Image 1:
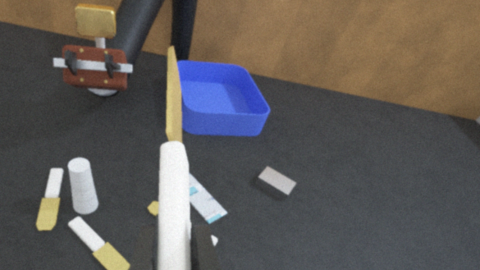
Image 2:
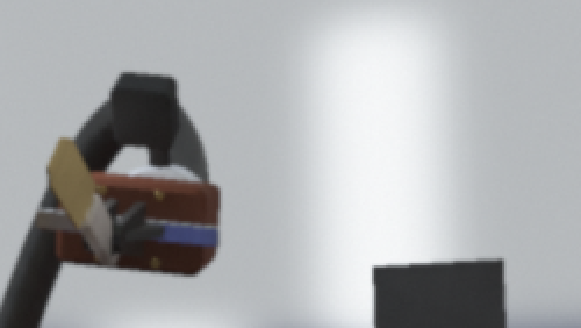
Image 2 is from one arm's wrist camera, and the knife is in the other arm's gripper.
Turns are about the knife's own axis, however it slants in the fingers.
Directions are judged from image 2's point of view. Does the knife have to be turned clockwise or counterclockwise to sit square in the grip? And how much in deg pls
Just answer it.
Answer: 10 degrees counterclockwise
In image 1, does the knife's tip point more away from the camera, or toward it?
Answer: Away
